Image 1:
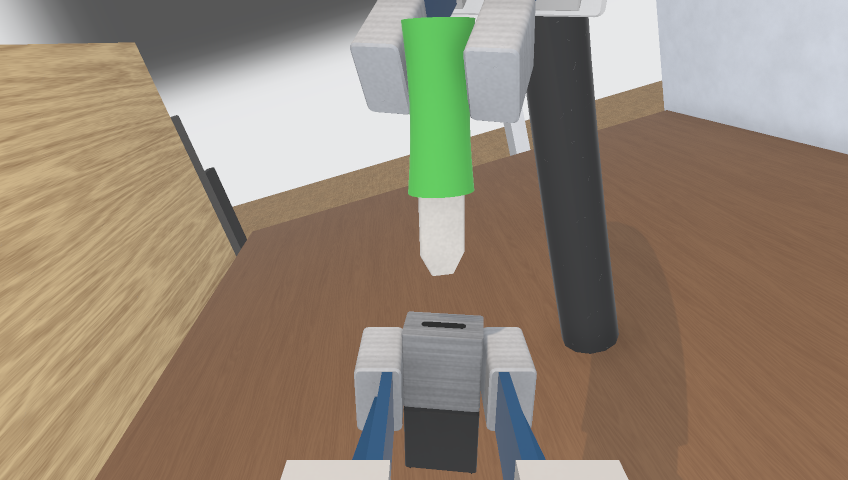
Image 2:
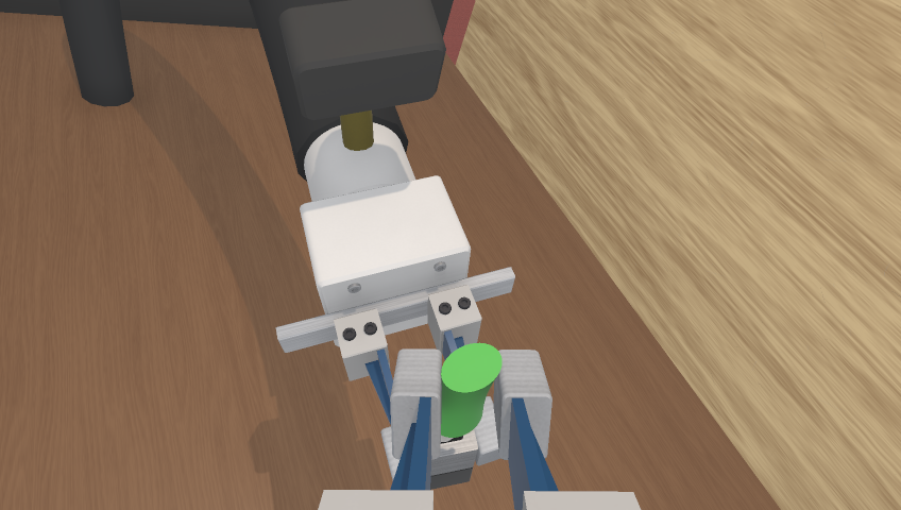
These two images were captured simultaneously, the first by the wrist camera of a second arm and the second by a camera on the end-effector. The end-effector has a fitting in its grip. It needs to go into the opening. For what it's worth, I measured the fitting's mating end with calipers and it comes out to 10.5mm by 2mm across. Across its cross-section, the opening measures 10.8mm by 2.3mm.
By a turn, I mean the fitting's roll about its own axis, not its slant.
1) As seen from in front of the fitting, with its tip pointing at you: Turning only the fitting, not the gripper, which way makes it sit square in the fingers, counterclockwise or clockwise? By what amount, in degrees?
counterclockwise, 31°
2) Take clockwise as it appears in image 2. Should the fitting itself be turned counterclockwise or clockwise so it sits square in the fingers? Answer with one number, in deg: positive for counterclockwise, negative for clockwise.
-31
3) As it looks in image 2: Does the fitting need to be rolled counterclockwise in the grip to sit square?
no
